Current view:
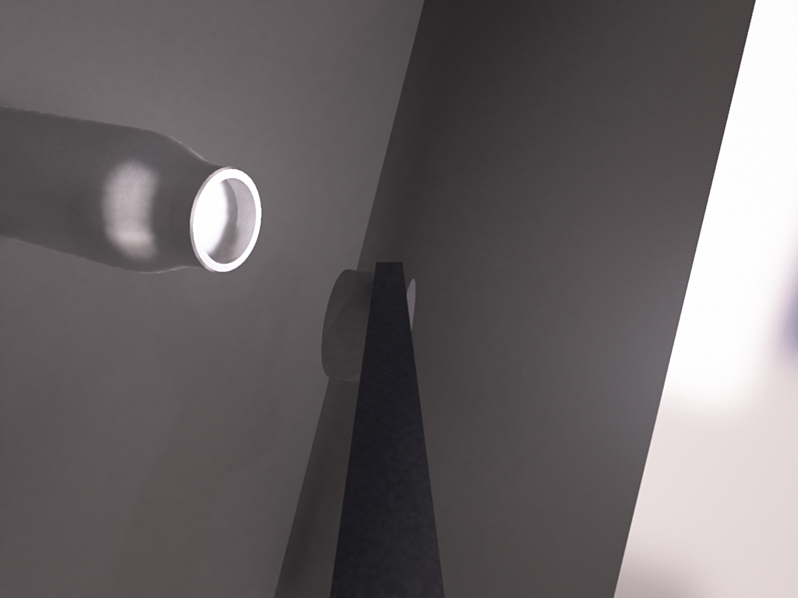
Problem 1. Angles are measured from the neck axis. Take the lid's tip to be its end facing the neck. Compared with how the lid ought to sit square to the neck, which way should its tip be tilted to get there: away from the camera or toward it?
Away from the camera
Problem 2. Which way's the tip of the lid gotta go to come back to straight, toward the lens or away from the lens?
Away
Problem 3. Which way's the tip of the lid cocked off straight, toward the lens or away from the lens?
Toward
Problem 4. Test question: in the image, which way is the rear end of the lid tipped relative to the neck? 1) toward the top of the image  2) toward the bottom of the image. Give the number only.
1
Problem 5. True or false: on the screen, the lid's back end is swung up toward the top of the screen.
True
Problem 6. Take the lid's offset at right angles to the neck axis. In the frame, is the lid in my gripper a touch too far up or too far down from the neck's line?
down
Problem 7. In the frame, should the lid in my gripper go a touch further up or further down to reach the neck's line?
up
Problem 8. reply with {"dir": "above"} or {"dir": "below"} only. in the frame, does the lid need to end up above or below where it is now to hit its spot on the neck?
{"dir": "above"}
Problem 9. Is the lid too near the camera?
No
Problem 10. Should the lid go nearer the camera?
Yes
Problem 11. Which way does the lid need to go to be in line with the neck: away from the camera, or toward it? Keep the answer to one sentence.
It needs to go toward the camera.
